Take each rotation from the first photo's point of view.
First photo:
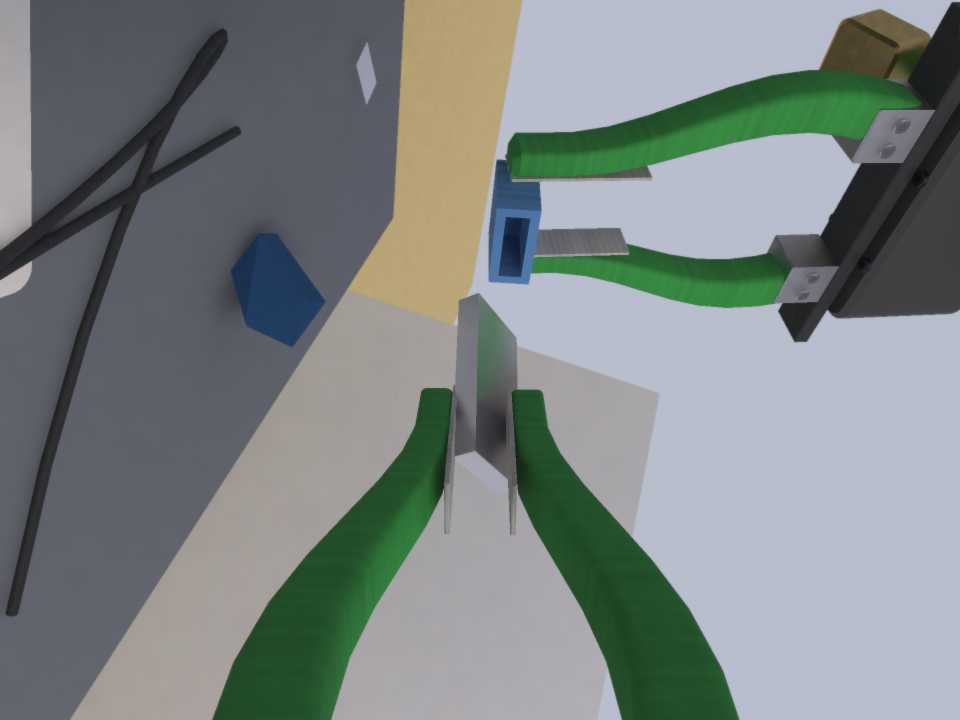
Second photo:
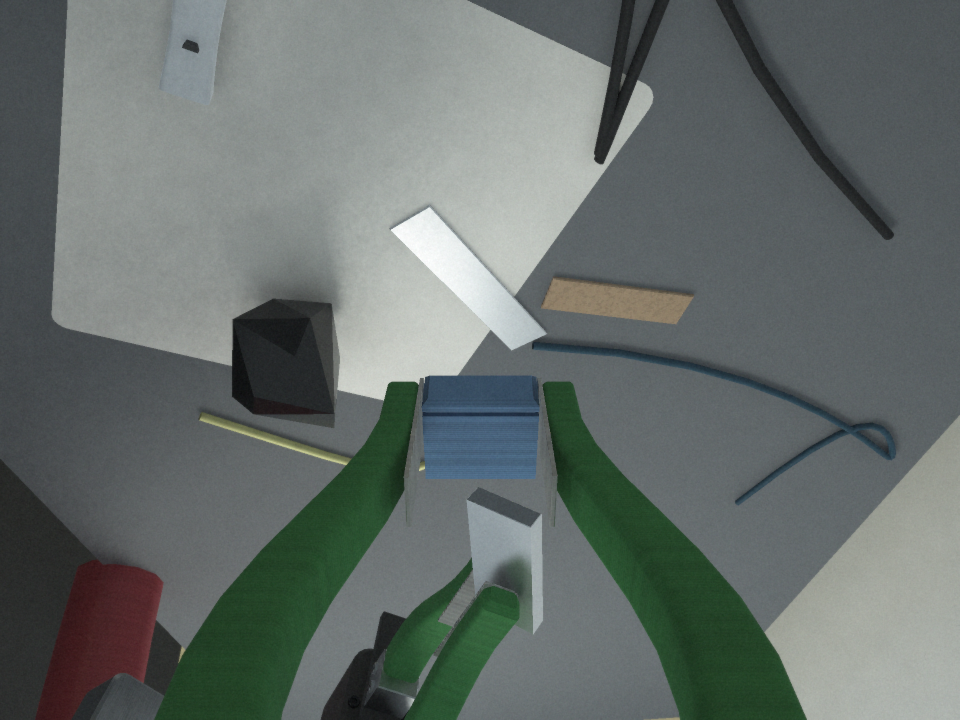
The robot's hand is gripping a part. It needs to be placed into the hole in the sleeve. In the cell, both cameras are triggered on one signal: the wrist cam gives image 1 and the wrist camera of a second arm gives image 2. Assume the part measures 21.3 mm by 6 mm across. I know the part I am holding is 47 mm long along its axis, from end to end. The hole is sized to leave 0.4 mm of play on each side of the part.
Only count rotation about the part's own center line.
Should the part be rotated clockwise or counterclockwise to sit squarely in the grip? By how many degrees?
30° clockwise
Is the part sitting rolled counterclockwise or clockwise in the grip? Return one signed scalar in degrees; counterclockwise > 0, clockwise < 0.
30
